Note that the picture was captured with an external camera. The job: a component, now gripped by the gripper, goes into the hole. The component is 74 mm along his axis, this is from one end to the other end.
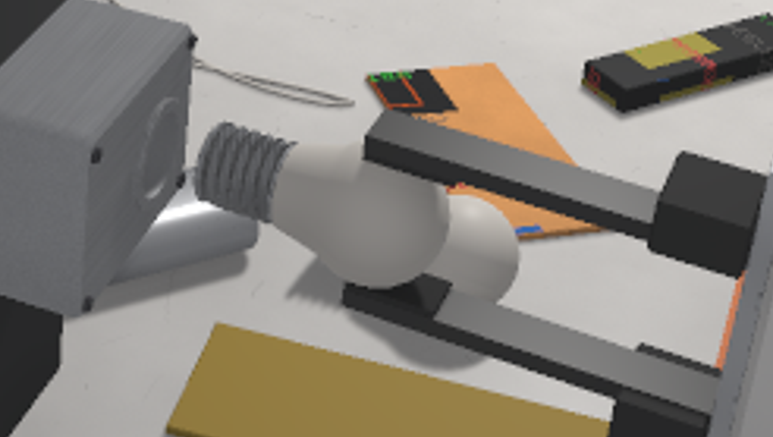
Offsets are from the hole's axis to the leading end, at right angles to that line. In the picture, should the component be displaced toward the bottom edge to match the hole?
Yes
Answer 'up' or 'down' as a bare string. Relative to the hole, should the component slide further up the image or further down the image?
down
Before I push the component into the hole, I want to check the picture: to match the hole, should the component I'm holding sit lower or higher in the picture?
lower
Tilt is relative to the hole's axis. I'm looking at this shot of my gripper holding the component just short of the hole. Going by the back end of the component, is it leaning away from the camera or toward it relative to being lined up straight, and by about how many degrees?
Toward the camera, 6°
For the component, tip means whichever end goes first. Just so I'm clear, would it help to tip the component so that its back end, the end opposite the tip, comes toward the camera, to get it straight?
No
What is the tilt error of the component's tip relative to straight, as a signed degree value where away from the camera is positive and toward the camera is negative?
+6°
